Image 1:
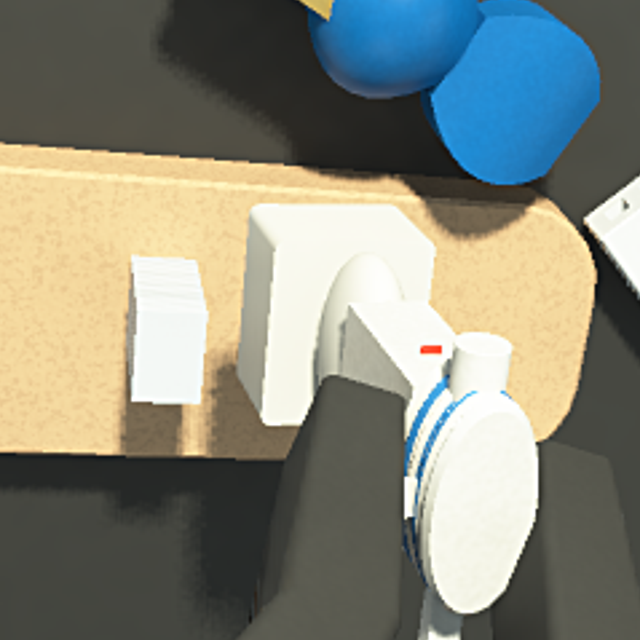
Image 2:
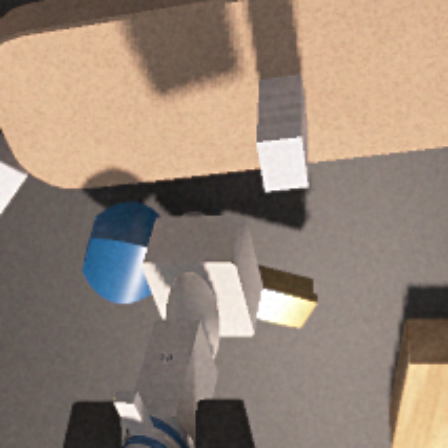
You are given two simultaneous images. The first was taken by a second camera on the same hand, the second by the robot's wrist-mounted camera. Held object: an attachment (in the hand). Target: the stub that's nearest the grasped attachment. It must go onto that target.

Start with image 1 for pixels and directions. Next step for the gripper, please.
Swing the attachment's rear end 7° to the left, pivoting on its leading end. Shift the attachment 18.0 mm to the left and 7.1 mm further from the camera. Then guide it straight on.
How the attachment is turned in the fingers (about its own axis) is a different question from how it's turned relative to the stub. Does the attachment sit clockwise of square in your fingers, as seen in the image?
No
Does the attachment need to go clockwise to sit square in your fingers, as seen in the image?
Yes
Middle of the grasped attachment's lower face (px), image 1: (318, 293)
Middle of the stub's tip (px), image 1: (169, 358)
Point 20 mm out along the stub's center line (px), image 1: (180, 435)
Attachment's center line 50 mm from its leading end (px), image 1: (481, 511)
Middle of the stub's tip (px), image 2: (282, 165)
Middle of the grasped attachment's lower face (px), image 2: (211, 254)
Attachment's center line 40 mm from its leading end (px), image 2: (165, 434)
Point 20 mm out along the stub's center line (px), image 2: (281, 246)
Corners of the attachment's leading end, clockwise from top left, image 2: (154, 215), (246, 214), (264, 290), (180, 289)
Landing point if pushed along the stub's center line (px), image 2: (214, 222)
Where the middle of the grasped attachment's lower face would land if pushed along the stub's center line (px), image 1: (307, 266)
